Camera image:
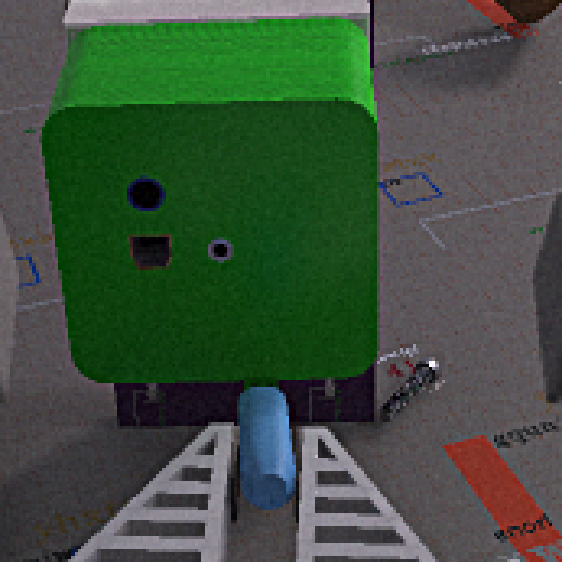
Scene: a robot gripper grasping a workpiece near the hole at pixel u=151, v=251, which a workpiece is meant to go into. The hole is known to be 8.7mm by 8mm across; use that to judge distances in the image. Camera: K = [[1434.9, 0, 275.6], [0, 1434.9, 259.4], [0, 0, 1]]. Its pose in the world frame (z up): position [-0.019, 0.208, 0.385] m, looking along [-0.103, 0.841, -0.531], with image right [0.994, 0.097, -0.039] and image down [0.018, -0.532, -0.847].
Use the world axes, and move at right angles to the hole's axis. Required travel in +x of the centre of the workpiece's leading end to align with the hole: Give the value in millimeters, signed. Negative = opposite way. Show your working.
Move right ≈ -28.5 mm, along [0.99, 0.08, -0.14]
Move away from the camera ≈ -30.8 mm, along [-0.14, -0.01, -0.99]
x: -28.5 × 0.99 + -30.8 × -0.14 = -23.9 mm
Final answer: -23.9
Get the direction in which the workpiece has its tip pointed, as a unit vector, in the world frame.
[-0.15, 0.96, -0.24]
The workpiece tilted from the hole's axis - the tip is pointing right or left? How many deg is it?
2° left
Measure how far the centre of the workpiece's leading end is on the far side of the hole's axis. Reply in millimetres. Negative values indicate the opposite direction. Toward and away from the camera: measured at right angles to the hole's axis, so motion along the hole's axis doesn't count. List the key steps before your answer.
Tip at (260, 390), hole at (151, 251)
Gap along the axis ≈ 8.6 mm
Pushed straight in, it lands at (261, 369)
Its miss has a component of 107.1 px away from the camera
Scale that way ≈ 3.47 px/mm
Offset = 107.1 / 3.47 = 30.9 mm
Final answer: 30.9
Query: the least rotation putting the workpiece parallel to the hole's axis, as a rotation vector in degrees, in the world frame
[14, 1, -4]
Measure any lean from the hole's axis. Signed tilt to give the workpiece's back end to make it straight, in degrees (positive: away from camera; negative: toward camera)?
+15°
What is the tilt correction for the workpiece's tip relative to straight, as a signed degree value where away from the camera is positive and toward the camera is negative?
-15°
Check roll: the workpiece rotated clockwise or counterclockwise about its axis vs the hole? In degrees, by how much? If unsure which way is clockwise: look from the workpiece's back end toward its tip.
2° clockwise
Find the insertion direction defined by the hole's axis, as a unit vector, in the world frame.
[-0.09, 1.00, 0.00]
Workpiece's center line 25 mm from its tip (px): (264, 434)
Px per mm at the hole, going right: 4.3
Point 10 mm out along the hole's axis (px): (147, 275)
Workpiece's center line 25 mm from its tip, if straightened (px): (258, 458)
